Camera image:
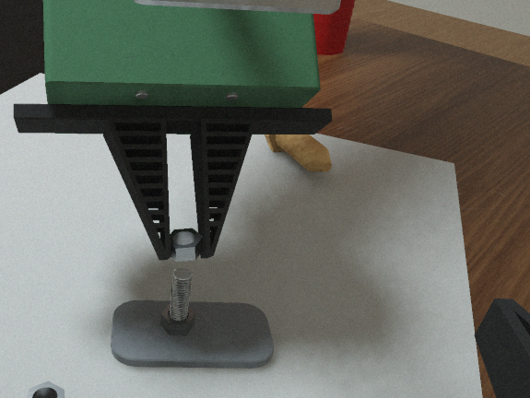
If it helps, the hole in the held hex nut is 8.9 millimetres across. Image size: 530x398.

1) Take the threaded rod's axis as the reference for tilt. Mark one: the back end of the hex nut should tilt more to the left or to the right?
right
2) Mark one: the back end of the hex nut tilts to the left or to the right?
left
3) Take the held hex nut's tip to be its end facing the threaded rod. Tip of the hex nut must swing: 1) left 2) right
1
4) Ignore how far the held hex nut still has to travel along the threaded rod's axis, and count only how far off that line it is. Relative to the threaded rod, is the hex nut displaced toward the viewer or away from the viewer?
Away from the viewer
